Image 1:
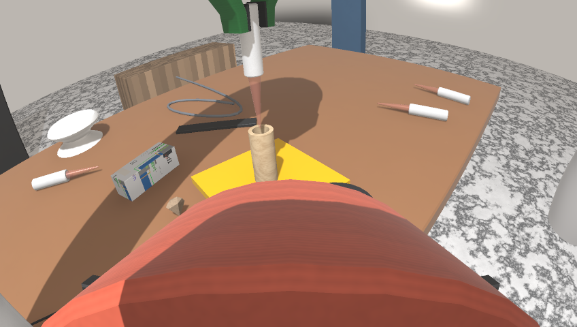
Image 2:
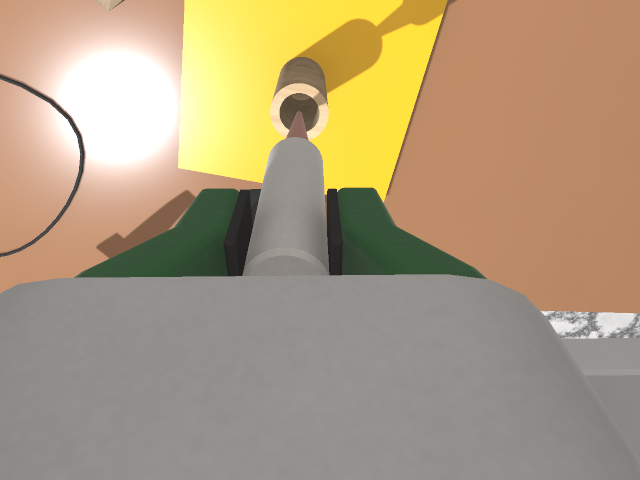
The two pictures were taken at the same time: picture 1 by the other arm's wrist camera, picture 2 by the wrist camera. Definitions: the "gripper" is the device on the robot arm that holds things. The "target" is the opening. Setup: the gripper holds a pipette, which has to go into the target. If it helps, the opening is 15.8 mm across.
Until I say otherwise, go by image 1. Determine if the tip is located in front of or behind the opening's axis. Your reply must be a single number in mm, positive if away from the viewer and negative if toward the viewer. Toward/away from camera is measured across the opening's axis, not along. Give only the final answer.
0
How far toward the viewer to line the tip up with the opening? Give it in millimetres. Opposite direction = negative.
0
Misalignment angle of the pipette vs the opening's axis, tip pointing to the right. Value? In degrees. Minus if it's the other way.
0.0
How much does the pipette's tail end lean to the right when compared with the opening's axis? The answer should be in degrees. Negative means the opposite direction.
0.0
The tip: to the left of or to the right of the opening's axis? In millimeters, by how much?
0 mm
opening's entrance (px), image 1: (260, 129)
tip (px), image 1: (259, 127)
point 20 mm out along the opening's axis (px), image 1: (258, 109)
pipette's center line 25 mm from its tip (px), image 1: (257, 101)
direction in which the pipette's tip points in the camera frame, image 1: [0.06, 0.82, 0.57]
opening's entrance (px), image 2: (299, 113)
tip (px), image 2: (299, 113)
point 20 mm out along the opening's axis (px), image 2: (298, 129)
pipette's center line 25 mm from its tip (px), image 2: (297, 135)
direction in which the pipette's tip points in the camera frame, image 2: [-0.01, -0.53, 0.85]
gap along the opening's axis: 2 mm
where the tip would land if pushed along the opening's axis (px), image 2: (299, 112)
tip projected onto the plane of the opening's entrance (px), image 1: (260, 129)
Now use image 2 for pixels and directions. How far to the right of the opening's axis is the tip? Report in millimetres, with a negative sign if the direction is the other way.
0
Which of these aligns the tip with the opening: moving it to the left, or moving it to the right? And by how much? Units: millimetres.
0 mm
